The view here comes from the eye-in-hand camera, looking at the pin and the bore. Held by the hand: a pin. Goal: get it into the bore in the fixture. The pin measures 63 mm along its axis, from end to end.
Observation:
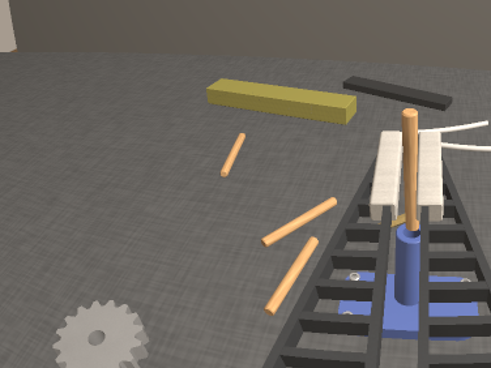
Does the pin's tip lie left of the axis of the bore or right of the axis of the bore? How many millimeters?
right, 0.3 mm
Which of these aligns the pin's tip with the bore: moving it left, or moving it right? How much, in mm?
left, 0.3 mm
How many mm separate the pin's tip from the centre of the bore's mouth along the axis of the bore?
2.5 mm
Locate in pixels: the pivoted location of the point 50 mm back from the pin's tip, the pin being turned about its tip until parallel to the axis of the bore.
x=417, y=132
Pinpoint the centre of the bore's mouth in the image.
x=411, y=232
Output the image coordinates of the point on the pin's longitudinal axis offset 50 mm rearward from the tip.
x=410, y=138
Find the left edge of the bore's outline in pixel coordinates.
x=402, y=231
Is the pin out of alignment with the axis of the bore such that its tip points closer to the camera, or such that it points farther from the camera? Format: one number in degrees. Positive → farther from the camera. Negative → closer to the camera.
5.3
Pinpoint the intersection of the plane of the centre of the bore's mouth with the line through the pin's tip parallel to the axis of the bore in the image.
x=412, y=231
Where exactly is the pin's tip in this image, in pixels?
x=412, y=227
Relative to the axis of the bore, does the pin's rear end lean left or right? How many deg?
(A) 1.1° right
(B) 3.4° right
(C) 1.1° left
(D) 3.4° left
D
